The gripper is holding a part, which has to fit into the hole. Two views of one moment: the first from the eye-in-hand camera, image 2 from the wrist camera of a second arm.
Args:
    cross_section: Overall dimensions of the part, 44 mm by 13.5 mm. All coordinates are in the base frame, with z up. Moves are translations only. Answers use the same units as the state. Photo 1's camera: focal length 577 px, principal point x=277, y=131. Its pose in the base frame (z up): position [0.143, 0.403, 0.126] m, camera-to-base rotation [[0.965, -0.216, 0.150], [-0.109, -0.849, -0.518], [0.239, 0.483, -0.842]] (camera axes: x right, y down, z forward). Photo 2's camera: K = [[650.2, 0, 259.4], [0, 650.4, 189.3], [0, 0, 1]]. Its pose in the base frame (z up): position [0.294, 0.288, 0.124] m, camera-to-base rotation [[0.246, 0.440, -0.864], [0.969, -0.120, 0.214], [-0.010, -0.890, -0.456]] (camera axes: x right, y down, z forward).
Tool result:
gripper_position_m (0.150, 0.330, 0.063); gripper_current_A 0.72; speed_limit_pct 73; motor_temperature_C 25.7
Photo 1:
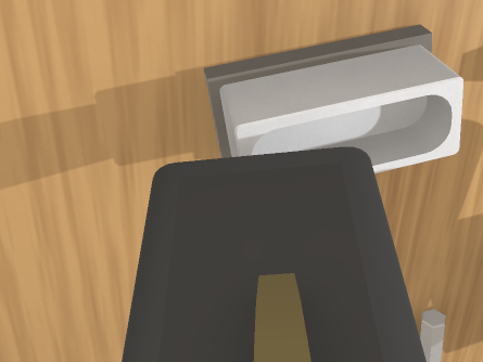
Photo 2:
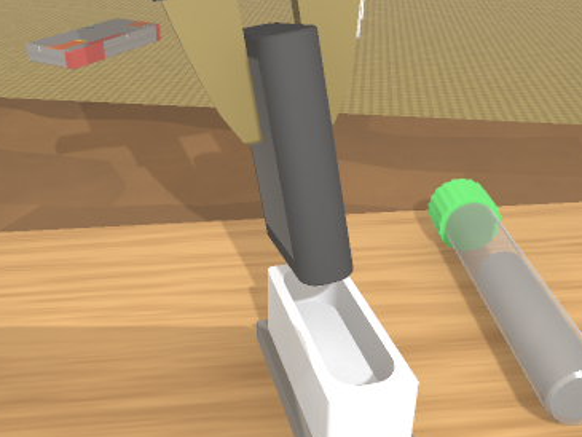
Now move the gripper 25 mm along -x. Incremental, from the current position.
(-0.025, 0.000, 0.000)

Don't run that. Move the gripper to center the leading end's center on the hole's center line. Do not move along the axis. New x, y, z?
(0.172, 0.330, 0.063)
